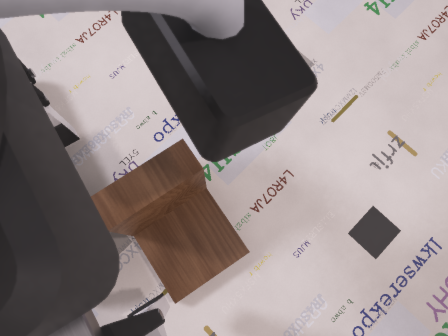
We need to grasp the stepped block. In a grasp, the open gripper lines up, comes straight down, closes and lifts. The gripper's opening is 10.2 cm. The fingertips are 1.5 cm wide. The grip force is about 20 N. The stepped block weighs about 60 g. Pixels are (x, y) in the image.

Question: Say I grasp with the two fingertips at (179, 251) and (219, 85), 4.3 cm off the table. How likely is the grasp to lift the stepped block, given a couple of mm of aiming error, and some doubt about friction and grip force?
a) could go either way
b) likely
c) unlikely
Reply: c
